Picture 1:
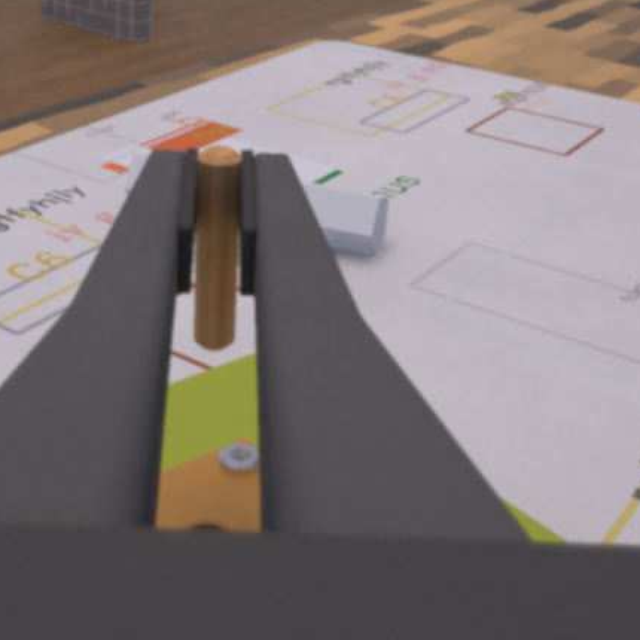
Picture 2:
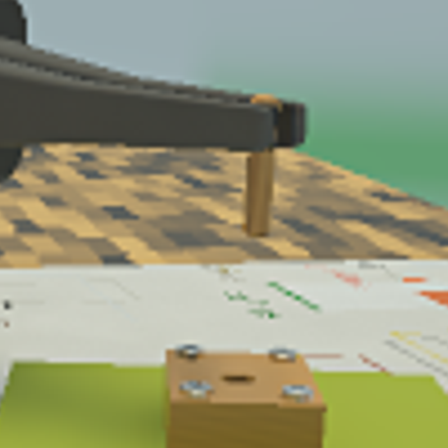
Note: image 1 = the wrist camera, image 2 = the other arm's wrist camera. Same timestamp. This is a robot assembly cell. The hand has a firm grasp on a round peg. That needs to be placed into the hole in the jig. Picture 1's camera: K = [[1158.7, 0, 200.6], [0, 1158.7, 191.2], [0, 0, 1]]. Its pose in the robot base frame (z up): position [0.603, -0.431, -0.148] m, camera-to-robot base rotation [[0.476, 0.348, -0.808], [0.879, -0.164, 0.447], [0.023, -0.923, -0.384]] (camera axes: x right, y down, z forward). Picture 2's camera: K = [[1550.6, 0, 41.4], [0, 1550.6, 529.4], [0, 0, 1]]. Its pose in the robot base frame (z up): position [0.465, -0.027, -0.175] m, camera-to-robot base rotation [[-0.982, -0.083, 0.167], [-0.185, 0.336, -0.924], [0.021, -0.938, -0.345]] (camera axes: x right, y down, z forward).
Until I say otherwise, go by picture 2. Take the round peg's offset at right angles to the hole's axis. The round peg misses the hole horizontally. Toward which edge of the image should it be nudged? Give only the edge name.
left

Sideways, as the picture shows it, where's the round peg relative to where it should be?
Too far right

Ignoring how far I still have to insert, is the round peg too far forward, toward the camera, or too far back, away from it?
It's too far forward.

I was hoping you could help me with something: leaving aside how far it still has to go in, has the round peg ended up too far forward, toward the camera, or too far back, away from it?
forward

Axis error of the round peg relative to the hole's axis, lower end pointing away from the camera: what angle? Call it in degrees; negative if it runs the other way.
0

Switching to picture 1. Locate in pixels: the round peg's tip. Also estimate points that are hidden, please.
x=213, y=343

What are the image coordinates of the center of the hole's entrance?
x=207, y=537

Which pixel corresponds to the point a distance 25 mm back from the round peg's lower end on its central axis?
x=219, y=178

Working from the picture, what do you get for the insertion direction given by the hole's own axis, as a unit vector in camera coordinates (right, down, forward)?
[-0.02, 0.92, 0.38]

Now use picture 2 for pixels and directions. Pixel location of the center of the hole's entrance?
x=237, y=378

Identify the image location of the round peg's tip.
x=256, y=236

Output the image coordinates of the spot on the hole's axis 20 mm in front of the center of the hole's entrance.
x=243, y=288

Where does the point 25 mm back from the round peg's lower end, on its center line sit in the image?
x=264, y=115

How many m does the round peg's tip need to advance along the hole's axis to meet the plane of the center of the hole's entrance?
0.032 m

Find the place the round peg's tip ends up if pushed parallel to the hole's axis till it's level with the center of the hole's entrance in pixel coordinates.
x=246, y=380

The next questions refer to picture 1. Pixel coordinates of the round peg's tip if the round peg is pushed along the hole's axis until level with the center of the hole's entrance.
x=208, y=527

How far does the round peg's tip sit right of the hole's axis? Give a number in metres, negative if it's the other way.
0.000
